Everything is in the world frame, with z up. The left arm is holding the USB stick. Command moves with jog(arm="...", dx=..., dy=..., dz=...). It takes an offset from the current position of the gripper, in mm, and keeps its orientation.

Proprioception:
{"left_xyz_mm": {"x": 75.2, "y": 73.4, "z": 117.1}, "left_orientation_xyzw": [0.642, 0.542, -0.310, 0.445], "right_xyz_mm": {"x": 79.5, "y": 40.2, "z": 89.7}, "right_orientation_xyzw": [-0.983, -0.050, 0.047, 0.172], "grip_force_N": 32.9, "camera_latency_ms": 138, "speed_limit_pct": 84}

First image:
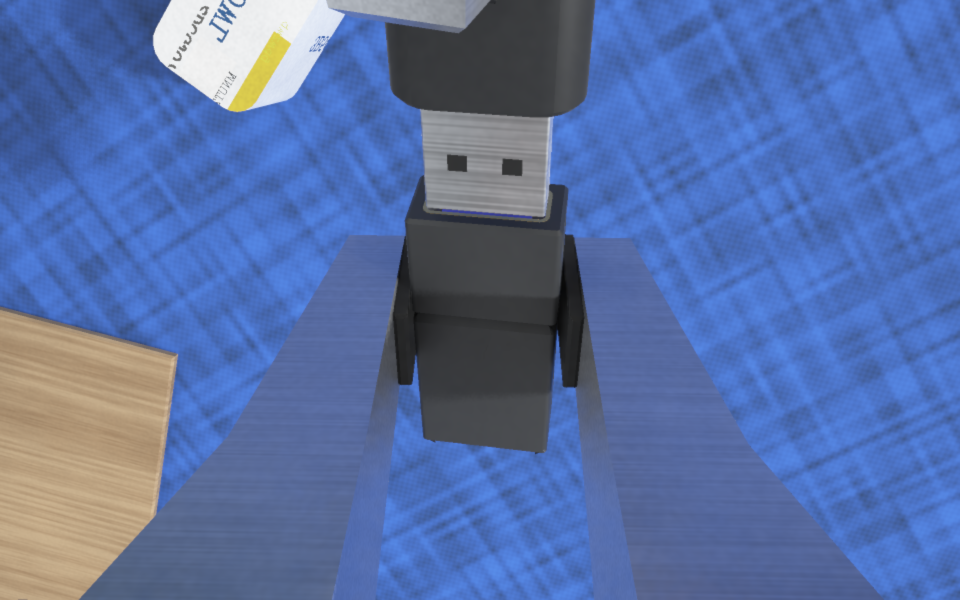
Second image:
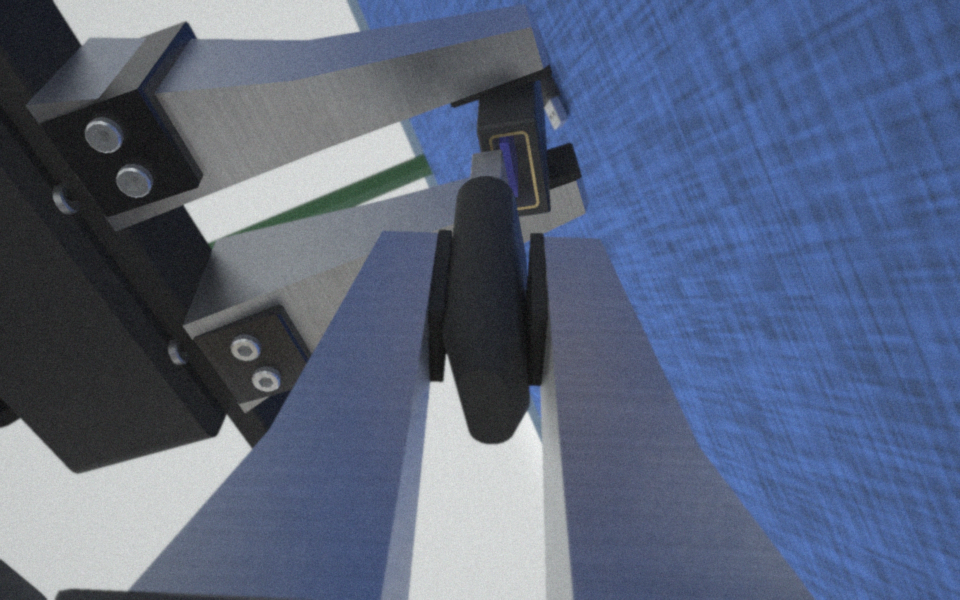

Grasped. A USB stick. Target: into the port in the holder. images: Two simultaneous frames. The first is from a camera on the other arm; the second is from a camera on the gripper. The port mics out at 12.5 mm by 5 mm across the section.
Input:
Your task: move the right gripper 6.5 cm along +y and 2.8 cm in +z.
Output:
jog(arm="right", dx=0.0, dy=65.0, dz=28.0)
